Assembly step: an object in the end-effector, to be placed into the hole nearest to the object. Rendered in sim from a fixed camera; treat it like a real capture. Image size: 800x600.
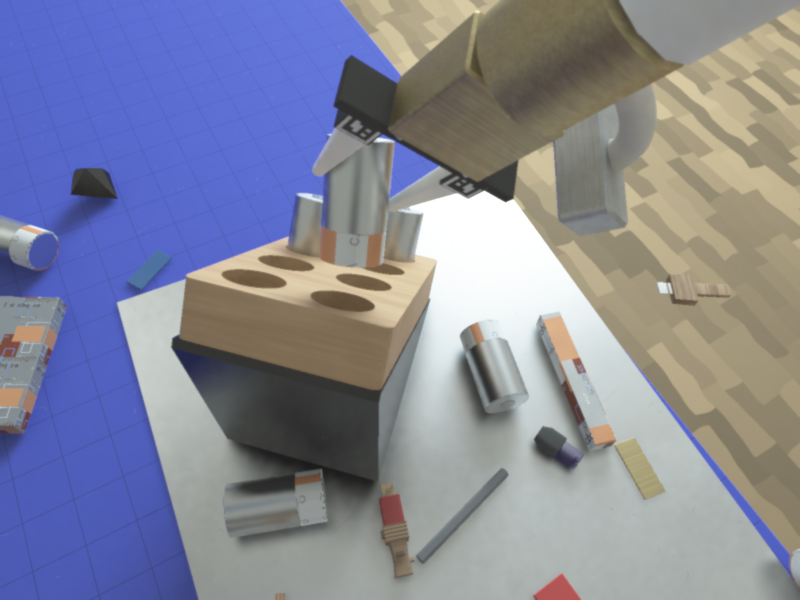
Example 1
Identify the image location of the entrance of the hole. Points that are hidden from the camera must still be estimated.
x=343, y=300
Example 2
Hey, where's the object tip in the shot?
x=351, y=259
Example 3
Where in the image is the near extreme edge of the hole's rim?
x=341, y=309
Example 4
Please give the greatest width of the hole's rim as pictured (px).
66 px
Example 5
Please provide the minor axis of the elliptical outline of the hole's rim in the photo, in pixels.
18 px
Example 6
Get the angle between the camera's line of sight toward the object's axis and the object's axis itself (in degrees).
76 deg
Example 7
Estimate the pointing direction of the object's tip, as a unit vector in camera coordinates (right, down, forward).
[-0.10, 0.95, 0.30]
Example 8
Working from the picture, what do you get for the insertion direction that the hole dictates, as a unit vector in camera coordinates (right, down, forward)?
[-0.20, 0.94, 0.26]
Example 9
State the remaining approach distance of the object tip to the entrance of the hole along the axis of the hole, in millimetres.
22.4 mm
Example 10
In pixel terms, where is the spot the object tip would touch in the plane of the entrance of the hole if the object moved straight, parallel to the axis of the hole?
x=343, y=300
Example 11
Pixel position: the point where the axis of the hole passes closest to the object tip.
x=350, y=259
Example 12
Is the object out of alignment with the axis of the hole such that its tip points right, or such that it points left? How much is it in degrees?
right, 6 deg
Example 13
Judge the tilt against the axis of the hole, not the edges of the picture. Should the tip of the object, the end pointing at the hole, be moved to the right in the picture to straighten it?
No
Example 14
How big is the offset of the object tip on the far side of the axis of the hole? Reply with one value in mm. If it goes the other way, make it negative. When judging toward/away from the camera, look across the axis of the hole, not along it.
-0.4
